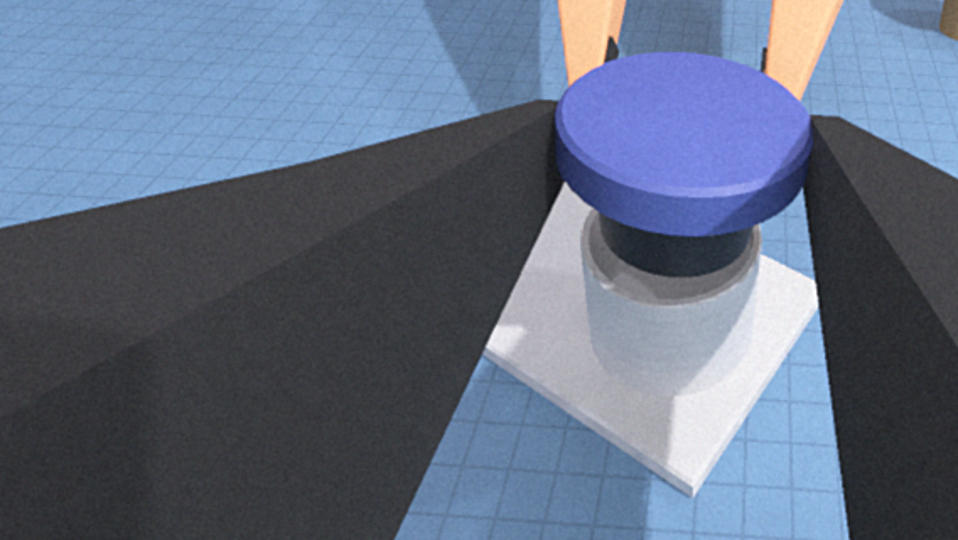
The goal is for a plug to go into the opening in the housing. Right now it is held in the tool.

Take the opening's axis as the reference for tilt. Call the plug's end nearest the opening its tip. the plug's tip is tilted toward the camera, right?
yes
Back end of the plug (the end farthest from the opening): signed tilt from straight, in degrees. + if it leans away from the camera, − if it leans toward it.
4.7°
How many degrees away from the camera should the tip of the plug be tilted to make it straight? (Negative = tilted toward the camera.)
4.7°
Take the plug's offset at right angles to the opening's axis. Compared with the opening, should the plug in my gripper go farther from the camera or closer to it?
It should go farther from the camera.
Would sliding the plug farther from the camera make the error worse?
No
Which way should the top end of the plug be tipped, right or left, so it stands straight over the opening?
It should be tipped left.
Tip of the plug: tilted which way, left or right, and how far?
4.4° to the left
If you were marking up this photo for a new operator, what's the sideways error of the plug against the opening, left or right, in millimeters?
Right, 1 mm
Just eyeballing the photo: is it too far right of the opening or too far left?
It's too far right.
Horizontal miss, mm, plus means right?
1 mm
